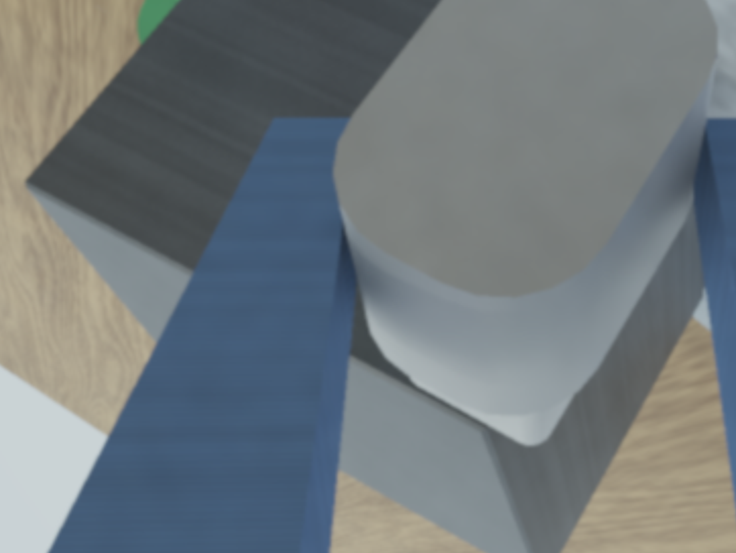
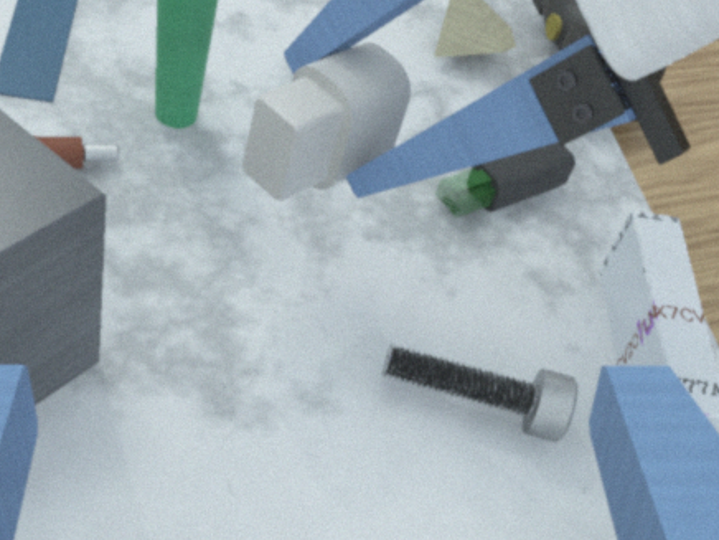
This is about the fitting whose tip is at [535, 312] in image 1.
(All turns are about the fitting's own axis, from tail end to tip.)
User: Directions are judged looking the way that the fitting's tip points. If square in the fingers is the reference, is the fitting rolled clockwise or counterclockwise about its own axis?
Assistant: clockwise

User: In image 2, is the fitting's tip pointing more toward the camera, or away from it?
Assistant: toward
